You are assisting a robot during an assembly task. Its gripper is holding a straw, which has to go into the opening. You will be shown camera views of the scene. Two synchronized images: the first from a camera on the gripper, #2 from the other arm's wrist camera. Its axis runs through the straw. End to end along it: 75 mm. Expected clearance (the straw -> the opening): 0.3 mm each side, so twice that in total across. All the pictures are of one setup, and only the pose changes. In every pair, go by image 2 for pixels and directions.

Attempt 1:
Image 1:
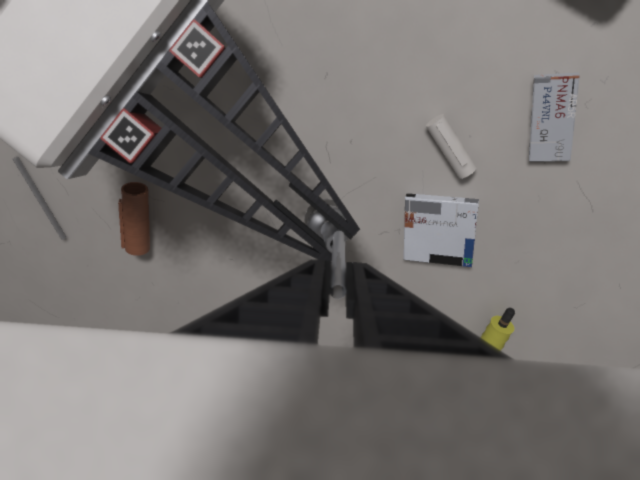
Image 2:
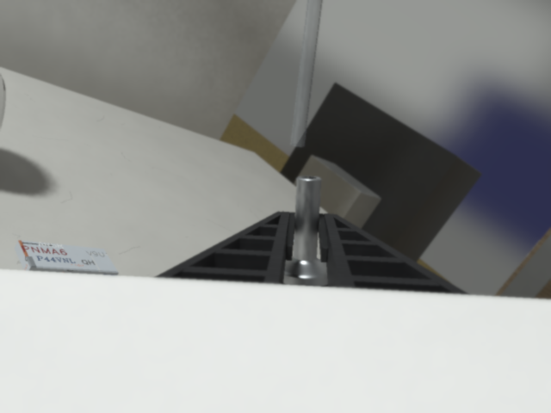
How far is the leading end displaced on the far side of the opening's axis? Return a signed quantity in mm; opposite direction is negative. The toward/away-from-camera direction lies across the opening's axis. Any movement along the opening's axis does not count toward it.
-4.2
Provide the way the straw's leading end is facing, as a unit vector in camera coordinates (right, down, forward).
[-0.11, 0.94, 0.32]

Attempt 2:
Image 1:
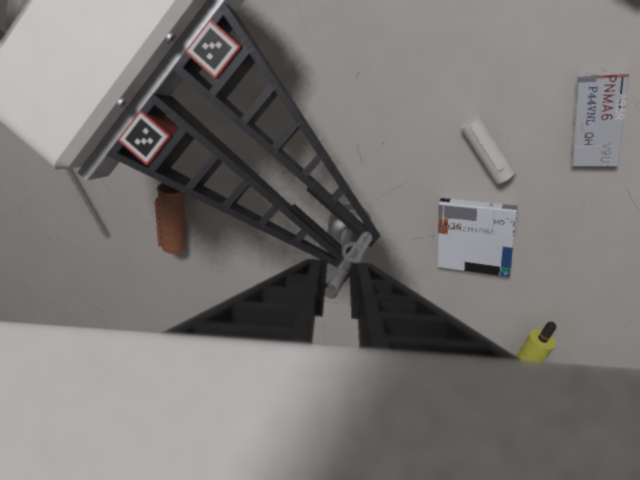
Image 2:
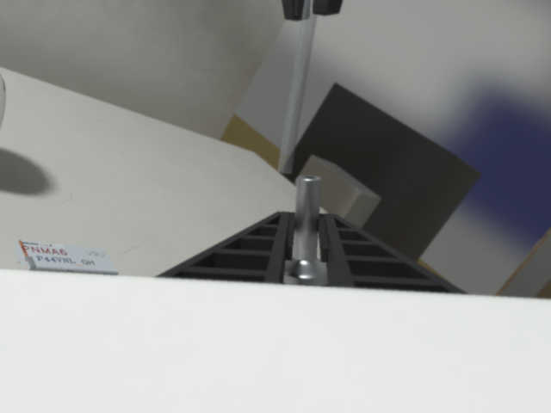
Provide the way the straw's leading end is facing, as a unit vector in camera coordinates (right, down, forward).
[-0.15, 0.91, 0.38]

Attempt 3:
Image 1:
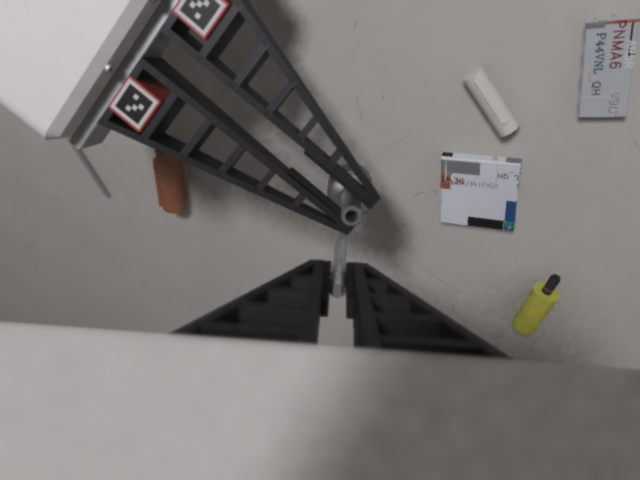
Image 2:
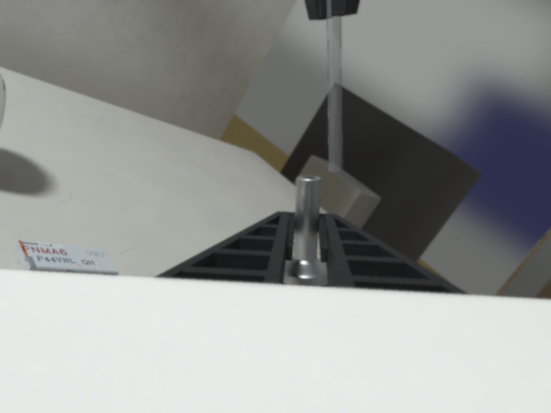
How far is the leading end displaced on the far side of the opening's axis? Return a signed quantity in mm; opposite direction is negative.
2.8
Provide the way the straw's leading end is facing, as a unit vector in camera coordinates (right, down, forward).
[0.05, 0.95, 0.31]

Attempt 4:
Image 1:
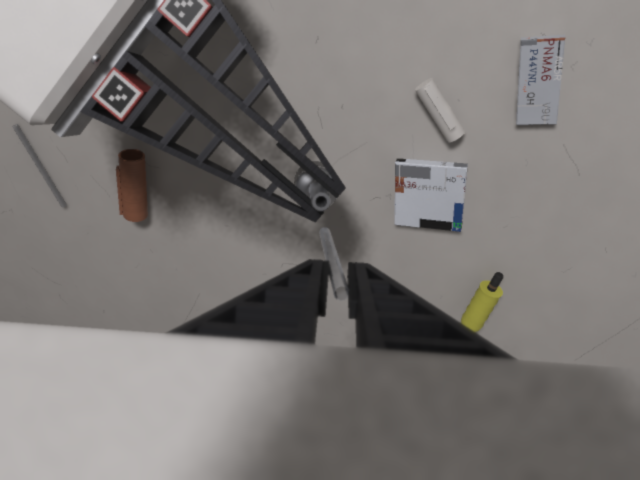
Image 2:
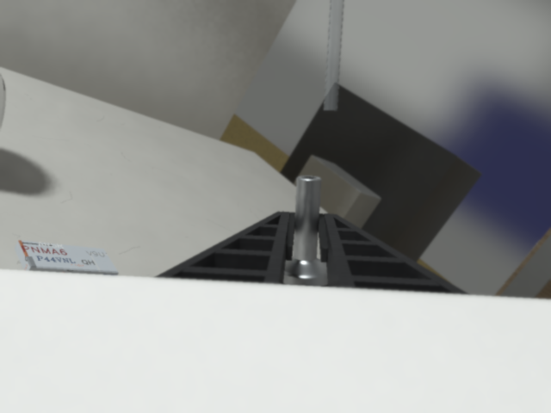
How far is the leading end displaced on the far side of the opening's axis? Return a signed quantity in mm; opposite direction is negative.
6.1
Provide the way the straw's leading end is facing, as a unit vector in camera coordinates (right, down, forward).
[-0.04, 0.97, 0.24]
